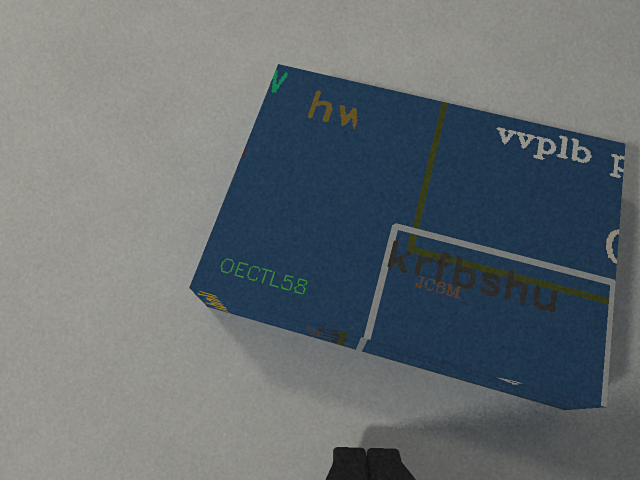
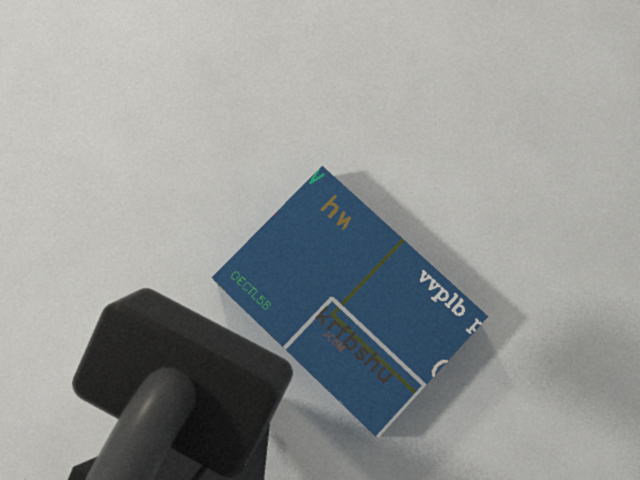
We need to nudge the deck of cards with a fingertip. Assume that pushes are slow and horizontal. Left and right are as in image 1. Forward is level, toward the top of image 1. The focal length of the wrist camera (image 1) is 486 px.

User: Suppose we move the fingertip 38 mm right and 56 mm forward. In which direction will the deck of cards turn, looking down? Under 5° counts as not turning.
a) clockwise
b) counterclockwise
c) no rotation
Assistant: b

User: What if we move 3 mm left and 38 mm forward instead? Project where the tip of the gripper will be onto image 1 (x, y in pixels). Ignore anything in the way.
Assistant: [350, 305]
